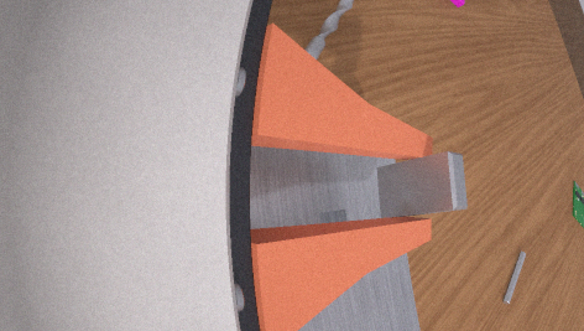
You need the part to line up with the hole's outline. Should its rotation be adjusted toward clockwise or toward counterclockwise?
It should be adjusted toward counterclockwise.
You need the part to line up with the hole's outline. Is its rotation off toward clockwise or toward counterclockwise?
It's off toward clockwise.
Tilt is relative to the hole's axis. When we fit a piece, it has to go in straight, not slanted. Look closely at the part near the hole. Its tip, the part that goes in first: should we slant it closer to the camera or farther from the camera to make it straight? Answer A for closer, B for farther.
B
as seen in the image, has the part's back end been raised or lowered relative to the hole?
it's been raised.
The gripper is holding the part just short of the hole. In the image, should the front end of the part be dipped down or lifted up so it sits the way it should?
up
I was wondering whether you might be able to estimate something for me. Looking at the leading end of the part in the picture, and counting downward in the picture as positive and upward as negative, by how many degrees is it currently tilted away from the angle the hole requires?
+3.2°
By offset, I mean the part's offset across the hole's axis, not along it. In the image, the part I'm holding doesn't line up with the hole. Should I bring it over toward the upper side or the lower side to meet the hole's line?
lower
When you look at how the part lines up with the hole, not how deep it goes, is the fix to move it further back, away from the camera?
No
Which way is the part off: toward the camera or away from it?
Away from the camera, 9.1 mm.
